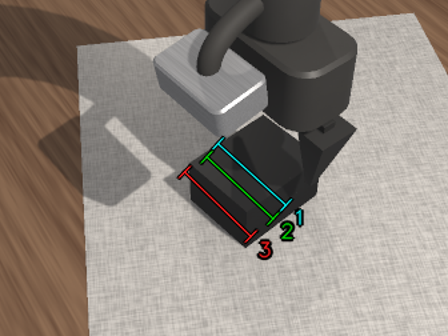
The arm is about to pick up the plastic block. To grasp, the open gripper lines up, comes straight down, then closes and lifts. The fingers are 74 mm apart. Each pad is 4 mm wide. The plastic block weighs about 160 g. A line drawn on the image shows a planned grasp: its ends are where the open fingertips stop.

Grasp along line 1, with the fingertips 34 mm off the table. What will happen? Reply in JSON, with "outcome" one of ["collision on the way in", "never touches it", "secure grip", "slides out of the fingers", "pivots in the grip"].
{"outcome": "secure grip"}
